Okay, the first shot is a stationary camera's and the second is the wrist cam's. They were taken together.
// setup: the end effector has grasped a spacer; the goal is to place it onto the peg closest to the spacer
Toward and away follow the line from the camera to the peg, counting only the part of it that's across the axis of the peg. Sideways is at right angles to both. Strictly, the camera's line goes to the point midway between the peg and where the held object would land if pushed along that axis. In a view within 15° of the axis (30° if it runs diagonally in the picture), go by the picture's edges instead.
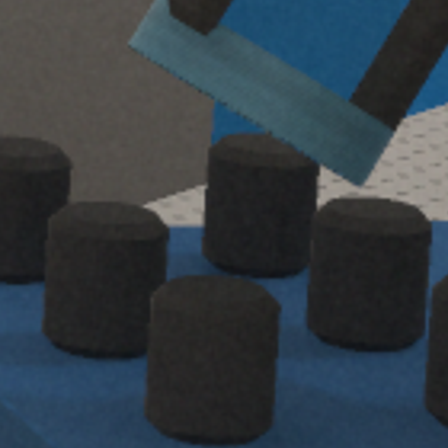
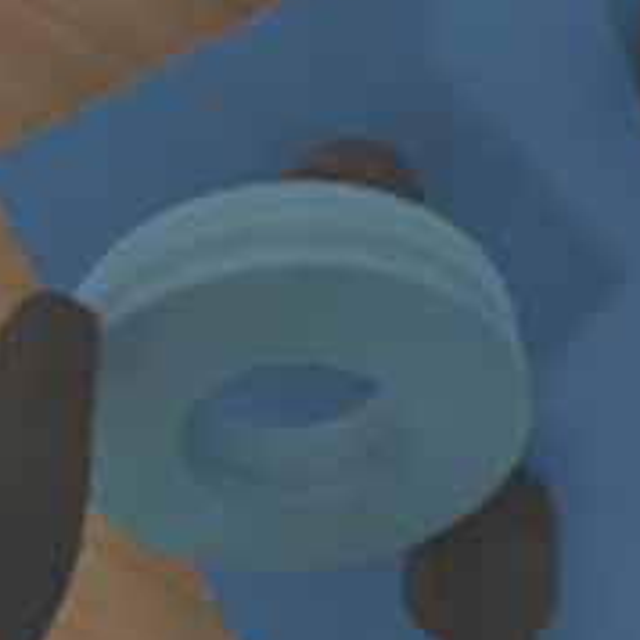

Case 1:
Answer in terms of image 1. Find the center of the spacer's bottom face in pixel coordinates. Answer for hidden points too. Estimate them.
[243, 117]

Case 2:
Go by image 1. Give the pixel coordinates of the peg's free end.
[217, 288]

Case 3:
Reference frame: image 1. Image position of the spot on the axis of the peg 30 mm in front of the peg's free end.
[230, 87]

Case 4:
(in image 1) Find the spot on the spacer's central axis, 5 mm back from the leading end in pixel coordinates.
[261, 87]

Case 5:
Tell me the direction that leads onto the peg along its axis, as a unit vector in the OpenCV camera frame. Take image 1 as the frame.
[-0.05, 0.99, 0.13]

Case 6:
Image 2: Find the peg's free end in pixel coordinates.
[322, 258]

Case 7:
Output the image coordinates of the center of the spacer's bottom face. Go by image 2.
[288, 358]

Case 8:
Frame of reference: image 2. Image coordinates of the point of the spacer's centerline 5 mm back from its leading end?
[290, 401]

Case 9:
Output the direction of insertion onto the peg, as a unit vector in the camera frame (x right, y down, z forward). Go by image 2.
[0.21, -0.43, 0.87]

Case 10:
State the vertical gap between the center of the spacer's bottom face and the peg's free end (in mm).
25.5

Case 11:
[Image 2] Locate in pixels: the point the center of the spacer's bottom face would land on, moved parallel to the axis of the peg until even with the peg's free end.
[332, 278]

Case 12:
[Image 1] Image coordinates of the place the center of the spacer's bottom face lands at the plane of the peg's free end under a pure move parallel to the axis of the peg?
[231, 287]

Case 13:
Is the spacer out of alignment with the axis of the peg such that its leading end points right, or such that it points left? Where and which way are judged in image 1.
Left

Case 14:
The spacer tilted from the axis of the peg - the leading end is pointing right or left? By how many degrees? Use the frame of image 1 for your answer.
27 degrees left

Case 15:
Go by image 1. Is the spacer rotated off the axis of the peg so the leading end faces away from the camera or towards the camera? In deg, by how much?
13 degrees towards

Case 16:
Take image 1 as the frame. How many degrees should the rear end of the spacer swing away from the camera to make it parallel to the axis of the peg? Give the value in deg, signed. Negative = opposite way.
-13

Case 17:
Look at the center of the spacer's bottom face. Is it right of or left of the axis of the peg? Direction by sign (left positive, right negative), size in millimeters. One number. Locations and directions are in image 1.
-2.2

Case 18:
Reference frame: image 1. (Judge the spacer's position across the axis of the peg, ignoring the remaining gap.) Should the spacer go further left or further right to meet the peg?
left

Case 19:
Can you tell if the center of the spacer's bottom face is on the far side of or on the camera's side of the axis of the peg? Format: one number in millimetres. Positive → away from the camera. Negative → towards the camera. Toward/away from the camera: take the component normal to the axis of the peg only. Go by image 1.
1.0

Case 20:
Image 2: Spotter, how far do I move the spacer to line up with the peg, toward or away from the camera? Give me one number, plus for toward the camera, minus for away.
+1.3 mm

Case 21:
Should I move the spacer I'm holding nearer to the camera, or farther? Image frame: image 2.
I should move it nearer.
